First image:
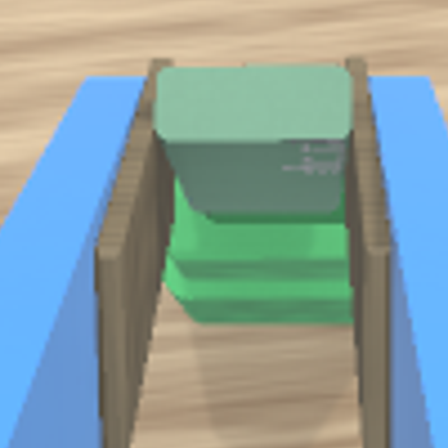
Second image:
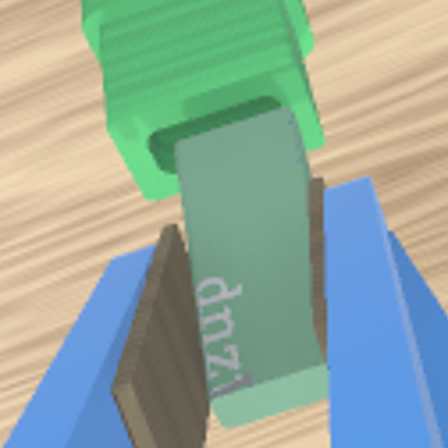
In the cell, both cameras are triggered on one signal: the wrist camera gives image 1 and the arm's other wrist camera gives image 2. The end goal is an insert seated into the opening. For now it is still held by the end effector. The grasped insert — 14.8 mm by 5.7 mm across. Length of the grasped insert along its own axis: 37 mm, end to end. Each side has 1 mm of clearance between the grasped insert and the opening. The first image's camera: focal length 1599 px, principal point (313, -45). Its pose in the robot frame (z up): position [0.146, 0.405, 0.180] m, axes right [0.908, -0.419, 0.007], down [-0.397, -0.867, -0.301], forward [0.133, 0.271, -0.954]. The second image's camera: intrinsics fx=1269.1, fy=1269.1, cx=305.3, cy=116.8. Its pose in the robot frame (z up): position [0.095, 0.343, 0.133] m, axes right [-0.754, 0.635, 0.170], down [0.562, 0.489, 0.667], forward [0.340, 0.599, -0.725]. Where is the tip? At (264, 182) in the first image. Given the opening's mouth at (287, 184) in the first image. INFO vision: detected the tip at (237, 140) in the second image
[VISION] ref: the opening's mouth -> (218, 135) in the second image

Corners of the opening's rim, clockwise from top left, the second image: (141, 135), (275, 91), (293, 135), (164, 177)
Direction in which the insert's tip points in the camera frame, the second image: [-0.17, -0.67, 0.73]

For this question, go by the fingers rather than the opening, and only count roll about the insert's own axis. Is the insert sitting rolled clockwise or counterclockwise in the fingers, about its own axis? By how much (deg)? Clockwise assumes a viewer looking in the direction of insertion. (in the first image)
0°
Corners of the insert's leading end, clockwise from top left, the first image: (188, 154), (339, 153), (340, 211), (187, 212)
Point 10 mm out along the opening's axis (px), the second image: (229, 194)
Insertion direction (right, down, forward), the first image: [-0.01, 0.30, 0.95]
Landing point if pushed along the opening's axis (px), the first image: (264, 186)
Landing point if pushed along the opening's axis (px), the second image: (235, 128)
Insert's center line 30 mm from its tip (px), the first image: (255, 120)
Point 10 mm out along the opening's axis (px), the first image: (286, 166)
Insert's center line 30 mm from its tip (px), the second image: (276, 339)

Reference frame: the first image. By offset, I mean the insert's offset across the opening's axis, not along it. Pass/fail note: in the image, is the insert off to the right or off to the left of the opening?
Off to the left

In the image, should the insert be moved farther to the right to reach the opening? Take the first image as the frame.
Yes
